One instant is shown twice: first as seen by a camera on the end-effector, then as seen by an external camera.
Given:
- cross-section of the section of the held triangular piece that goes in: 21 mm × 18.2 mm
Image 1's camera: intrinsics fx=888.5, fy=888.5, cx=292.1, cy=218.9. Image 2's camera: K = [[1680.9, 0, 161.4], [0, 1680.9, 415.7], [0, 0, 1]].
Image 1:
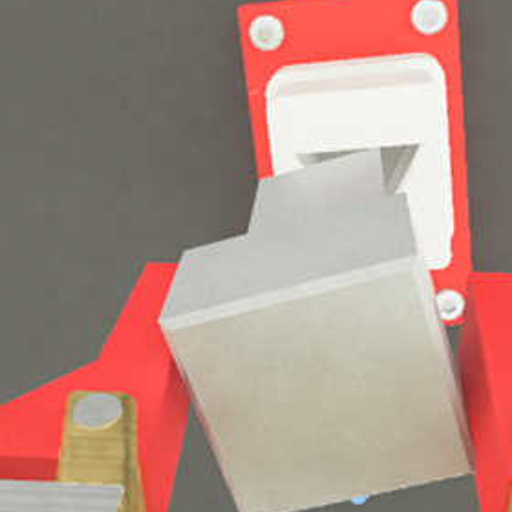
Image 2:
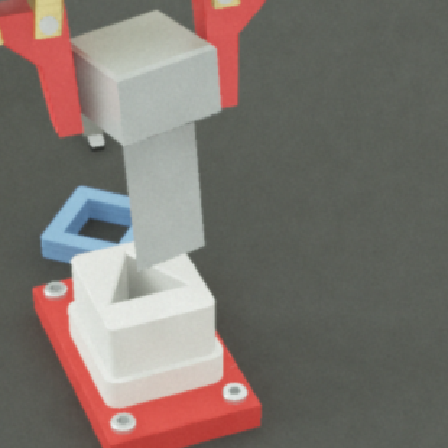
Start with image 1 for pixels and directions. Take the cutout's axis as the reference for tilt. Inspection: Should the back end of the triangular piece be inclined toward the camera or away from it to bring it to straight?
The back end should be inclined 6° toward the camera.

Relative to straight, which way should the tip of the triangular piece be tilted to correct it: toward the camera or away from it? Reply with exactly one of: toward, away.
away

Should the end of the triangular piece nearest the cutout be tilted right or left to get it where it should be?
right

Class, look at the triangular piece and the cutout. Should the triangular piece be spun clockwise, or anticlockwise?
clockwise

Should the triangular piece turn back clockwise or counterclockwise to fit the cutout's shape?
clockwise

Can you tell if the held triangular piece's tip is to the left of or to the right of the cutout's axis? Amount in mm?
Left, 5.3 mm

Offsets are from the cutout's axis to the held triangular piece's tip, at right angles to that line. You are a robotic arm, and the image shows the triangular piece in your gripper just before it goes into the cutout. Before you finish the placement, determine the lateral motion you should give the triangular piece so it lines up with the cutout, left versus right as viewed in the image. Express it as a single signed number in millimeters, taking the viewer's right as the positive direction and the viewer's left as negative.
+5.3 mm
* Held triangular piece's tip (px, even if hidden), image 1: (329, 193)
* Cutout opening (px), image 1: (360, 185)
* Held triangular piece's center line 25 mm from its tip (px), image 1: (327, 256)
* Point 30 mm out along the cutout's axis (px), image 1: (357, 238)
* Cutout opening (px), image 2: (141, 279)
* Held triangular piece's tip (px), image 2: (160, 252)
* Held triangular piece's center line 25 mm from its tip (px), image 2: (151, 171)
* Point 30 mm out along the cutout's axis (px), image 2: (137, 189)
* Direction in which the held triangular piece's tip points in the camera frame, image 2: [0.09, 0.79, 0.61]
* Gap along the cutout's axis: 9.1 mm
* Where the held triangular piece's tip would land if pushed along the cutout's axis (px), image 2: (161, 278)
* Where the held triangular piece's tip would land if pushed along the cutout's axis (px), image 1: (331, 179)

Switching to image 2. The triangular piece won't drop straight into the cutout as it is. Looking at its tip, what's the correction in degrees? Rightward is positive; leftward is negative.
-3°

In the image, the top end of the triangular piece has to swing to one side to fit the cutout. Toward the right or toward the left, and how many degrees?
Toward the right, 3°
